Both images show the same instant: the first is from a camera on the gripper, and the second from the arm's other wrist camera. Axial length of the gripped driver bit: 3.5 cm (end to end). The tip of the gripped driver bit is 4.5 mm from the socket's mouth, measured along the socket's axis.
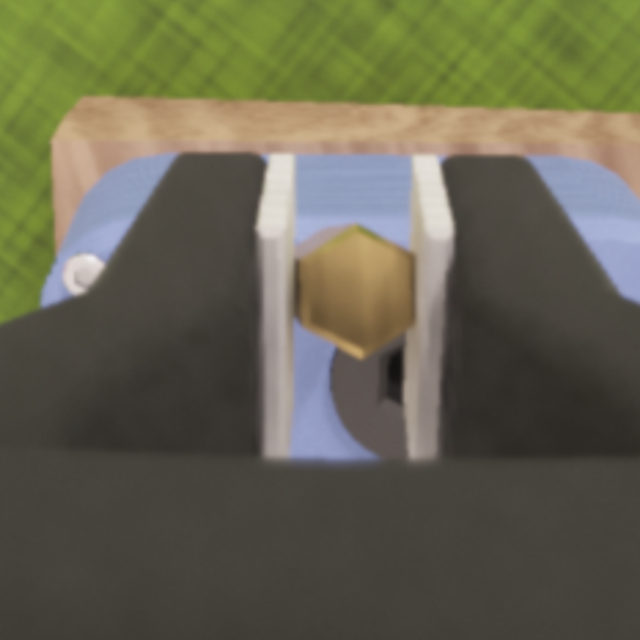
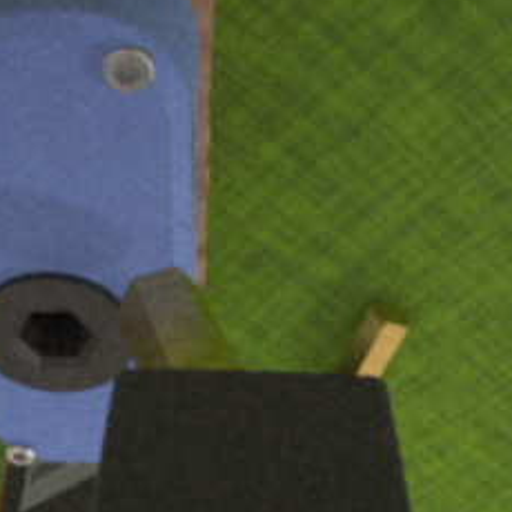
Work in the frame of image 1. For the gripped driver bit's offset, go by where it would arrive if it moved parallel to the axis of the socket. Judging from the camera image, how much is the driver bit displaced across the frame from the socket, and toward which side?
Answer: 8 mm toward the left
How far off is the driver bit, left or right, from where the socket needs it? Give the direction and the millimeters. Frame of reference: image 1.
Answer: 8 mm left
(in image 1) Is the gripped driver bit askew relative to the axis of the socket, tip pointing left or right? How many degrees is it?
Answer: Left, 5°
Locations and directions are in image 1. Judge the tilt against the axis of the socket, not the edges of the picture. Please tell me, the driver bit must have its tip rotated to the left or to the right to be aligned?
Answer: To the right.
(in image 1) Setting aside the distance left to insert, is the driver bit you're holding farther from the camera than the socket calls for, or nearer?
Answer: Nearer
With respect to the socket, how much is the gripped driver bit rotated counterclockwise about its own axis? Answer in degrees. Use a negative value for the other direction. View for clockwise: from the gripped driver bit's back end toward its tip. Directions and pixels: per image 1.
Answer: 3
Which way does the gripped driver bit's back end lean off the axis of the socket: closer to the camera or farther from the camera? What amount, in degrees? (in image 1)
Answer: Closer, 19°
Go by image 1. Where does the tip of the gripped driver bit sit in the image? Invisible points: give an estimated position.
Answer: (324, 276)
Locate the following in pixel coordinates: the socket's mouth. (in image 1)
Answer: (428, 381)
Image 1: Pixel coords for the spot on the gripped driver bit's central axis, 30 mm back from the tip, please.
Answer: (353, 288)
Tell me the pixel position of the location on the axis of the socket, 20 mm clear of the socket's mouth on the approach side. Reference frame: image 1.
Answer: (456, 480)
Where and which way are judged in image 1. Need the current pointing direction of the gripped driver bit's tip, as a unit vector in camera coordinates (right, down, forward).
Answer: [-0.05, 0.07, 1.00]
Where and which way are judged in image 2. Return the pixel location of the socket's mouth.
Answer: (53, 341)
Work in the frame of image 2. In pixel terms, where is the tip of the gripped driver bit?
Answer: (156, 296)
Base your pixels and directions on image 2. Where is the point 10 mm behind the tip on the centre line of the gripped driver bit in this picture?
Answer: (186, 363)
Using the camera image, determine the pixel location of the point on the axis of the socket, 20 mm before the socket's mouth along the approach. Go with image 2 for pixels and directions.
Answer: (28, 479)
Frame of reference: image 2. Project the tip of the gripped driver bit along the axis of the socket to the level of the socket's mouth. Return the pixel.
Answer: (159, 269)
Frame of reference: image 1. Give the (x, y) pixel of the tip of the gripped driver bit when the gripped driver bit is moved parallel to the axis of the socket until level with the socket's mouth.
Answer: (322, 259)
